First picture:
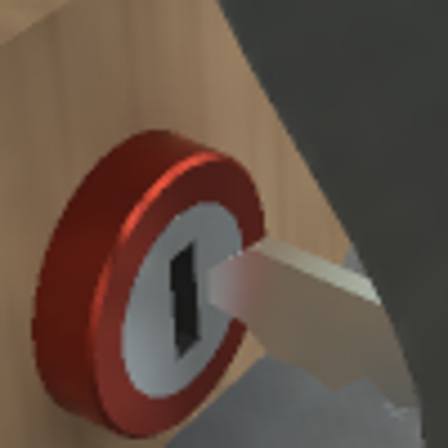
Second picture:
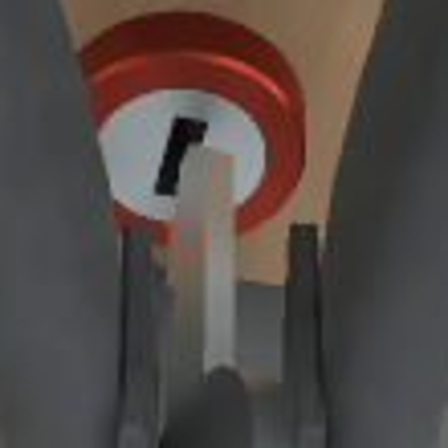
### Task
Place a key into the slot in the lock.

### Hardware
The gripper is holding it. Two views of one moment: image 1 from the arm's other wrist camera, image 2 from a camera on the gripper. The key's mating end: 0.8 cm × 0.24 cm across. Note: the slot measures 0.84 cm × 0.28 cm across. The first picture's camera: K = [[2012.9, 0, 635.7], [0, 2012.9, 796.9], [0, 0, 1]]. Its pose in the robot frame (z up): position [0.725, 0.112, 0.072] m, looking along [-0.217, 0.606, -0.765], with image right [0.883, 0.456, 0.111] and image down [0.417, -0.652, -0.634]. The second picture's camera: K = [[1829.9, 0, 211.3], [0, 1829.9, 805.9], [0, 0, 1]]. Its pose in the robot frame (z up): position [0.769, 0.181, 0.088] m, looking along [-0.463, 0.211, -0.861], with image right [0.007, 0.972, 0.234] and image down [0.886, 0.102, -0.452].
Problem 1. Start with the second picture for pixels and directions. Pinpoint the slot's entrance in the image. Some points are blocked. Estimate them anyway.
[180, 158]

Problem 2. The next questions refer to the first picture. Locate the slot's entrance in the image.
[184, 301]

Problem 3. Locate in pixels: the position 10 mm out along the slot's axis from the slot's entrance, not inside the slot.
[307, 354]

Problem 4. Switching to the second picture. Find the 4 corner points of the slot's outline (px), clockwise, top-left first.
[174, 114], [209, 121], [185, 199], [152, 193]

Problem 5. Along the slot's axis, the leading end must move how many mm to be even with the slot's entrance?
2.2 mm

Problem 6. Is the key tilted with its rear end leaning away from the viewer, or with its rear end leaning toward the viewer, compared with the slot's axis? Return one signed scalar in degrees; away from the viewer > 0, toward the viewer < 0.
0

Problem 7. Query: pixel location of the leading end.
[199, 159]

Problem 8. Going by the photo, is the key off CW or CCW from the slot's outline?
It's off 10° CW.

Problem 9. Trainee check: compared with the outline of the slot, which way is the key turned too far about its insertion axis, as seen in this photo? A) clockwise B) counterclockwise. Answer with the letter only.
A

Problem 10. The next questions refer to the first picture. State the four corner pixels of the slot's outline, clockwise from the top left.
[168, 260], [193, 240], [199, 340], [176, 360]

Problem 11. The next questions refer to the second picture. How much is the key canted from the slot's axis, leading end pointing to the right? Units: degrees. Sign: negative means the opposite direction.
0

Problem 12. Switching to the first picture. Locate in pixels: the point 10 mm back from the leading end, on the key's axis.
[342, 333]

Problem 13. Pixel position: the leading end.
[218, 279]

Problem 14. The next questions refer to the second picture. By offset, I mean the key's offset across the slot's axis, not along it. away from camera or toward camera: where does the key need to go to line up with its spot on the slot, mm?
away from camera, 1.9 mm

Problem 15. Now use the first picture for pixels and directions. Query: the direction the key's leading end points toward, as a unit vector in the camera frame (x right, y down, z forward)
[-0.88, -0.42, 0.22]

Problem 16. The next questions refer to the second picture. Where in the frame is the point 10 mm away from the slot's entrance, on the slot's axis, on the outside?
[180, 249]

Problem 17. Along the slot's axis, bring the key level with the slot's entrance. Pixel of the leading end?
[198, 139]

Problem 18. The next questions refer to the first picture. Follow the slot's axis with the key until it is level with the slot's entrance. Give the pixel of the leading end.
[191, 267]

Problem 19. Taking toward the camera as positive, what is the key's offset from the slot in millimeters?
0.7 mm

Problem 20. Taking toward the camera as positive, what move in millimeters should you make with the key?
-0.7 mm
